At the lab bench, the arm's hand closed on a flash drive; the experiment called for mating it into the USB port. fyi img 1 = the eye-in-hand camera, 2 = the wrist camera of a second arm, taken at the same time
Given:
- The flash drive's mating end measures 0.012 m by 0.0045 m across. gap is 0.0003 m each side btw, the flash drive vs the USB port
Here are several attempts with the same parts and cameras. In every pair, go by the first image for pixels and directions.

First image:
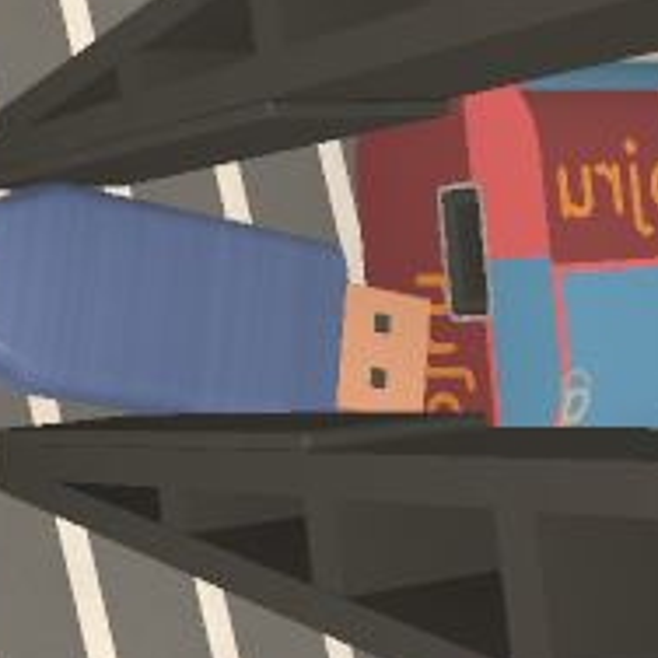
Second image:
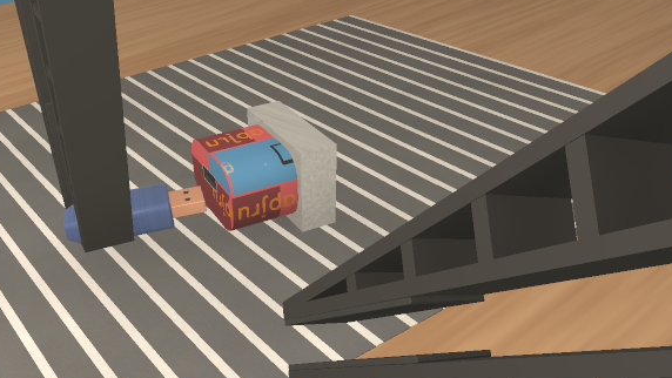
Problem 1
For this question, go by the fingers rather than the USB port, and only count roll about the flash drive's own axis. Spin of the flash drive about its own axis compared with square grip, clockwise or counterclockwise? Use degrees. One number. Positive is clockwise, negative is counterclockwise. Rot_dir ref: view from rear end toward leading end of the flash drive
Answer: -0.3
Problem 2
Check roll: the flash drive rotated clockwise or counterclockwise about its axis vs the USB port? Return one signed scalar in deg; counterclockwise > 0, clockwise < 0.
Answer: 1.8
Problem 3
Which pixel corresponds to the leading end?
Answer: [413, 360]

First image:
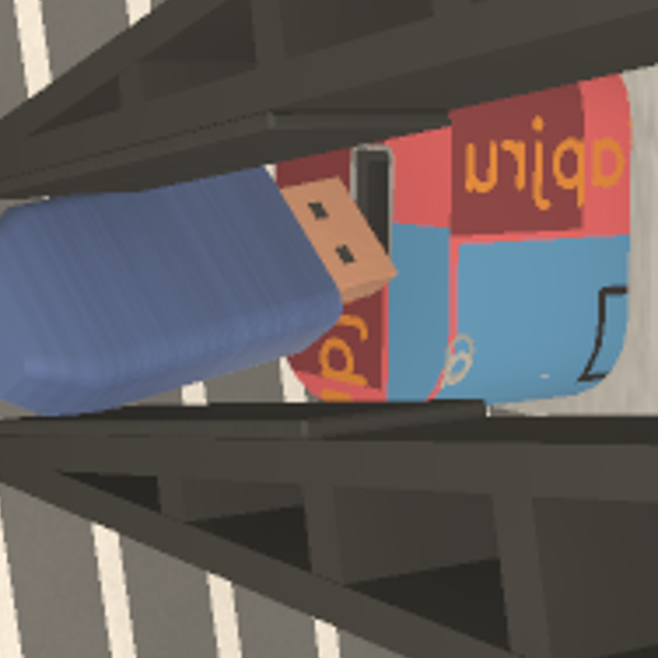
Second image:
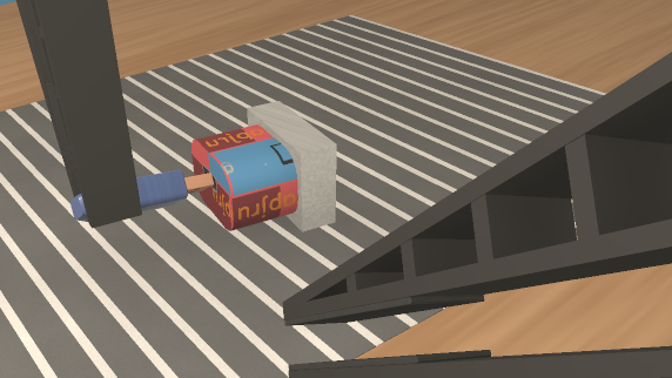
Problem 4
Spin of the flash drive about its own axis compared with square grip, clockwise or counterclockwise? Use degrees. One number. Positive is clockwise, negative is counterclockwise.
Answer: -25.6
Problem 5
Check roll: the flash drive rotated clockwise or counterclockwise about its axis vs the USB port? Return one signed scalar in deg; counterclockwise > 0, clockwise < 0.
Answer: 35.4
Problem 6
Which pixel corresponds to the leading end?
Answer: [356, 234]
